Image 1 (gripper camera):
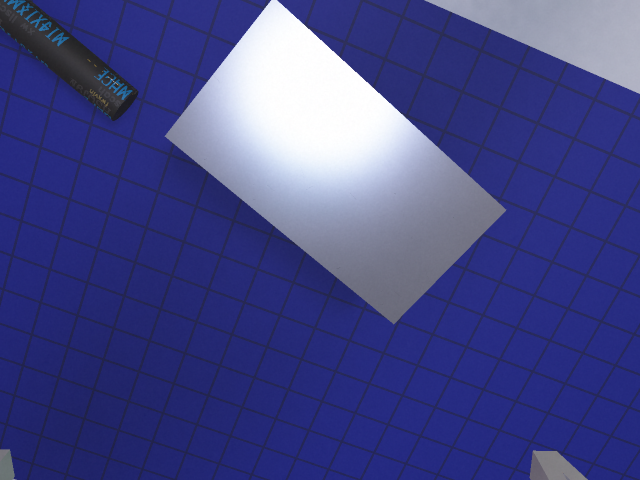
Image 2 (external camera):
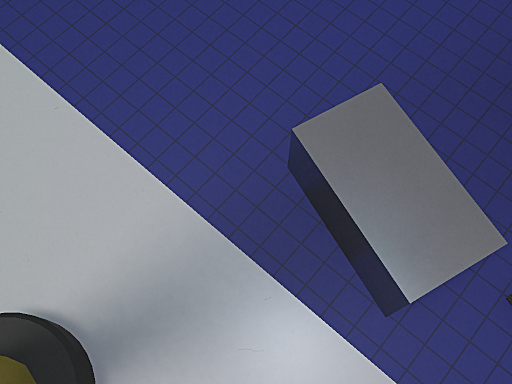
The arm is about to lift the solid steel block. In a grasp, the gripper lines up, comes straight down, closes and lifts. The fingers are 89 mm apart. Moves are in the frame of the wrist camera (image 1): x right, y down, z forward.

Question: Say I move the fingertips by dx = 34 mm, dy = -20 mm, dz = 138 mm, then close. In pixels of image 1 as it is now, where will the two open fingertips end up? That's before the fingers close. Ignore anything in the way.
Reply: (274, 285) and (494, 285)

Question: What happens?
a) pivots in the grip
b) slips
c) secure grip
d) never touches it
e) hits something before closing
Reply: b

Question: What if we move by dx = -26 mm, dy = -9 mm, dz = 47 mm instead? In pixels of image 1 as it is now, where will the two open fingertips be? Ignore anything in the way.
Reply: (5, 357) and (360, 357)

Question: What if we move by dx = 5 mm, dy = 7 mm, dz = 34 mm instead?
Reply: (109, 436) and (498, 437)
